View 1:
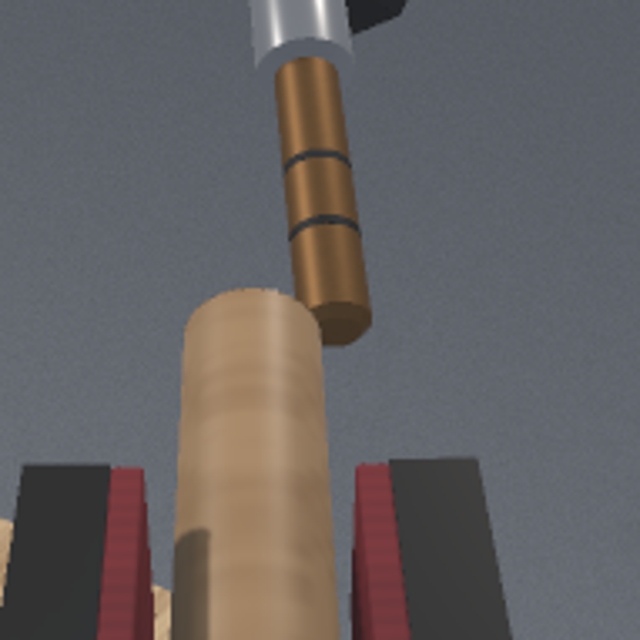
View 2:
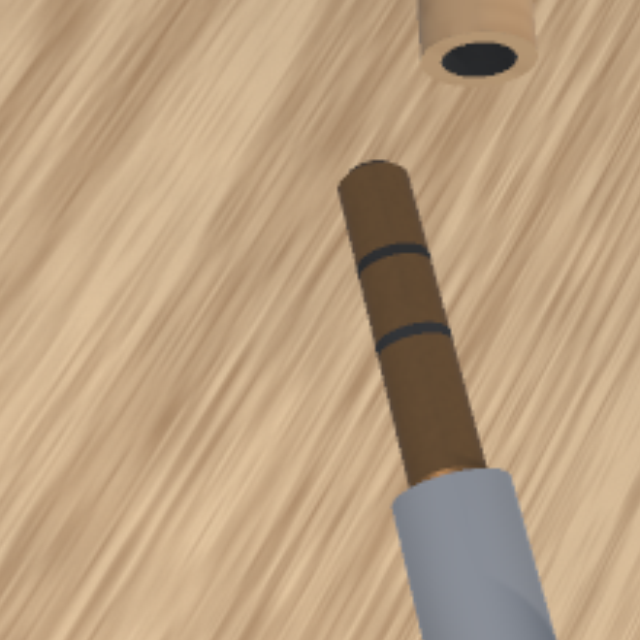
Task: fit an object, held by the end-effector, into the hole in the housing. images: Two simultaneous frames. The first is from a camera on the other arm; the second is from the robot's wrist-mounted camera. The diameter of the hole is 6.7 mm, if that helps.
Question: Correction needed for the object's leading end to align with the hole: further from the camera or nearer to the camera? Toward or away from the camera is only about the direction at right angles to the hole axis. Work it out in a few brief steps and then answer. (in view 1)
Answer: View 1: tip at x=336, y=332, hole at x=252, y=340
View 2: tip at x=371, y=174, hole at x=479, y=59
Let g be the gap along the axis, d the offset away from view 1's camera, and s the offset to the right in view 1
s ≈ 6.7 mm
In view 1 it looks 0.6 mm out along the axis: 0.68 g - 0.73 d + 0.03 s = 0.6
In view 2 it looks 9.2 mm out along the axis: 0.89 g + 0.35 d - 0.28 s = 9.2
Solving: g = 9.3 mm, d = 8.1 mm
=> nearer

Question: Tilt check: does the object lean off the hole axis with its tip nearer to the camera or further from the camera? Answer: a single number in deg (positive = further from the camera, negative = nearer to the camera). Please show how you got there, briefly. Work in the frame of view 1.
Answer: Tip at x=336, y=332
30 mm back along its center line: x=305, y=72
If it were straight, that would be at x=320, y=127
The difference has a component of 60.6 px nearer to the camera
At about 8.39 px/mm, that's 60.6 / 8.39 = 7.2 mm
Its rear end leans asin(7.2 / 30) = 14° that way, so its tip points further from the camera
=> 14

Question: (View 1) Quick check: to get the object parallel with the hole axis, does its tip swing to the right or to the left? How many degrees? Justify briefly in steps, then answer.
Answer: Tip at x=336, y=332
30 mm back along its center line: x=305, y=72
If it were straight, that would be at x=320, y=127
The difference has a component of 12.9 px to the left
At about 10.11 px/mm, that's 12.9 / 10.11 = 1.3 mm
Its rear end leans asin(1.3 / 30) = 2° that way, so its tip points to the right
=> left, 2°

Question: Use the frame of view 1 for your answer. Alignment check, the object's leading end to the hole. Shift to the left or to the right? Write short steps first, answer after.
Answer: Tip at x=336, y=332, hole at x=252, y=340
Gap along the axis ≈ 9.2 mm
Pushed straight in, it lands at x=342, y=413
Its miss has a component of 86.7 px to the right
Scale that way ≈ 13.04 px/mm
Offset = 86.7 / 13.04 = 6.6 mm
=> left

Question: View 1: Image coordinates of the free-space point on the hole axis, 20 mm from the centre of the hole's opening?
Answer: x=251, y=180

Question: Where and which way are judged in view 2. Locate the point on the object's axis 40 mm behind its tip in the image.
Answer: x=483, y=616

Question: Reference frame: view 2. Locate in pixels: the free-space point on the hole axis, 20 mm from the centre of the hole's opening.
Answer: x=495, y=275

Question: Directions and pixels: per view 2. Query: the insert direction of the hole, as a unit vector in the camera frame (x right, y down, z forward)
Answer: [-0.08, -0.96, 0.26]

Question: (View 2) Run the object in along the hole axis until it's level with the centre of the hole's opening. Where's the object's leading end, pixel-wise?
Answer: x=366, y=79
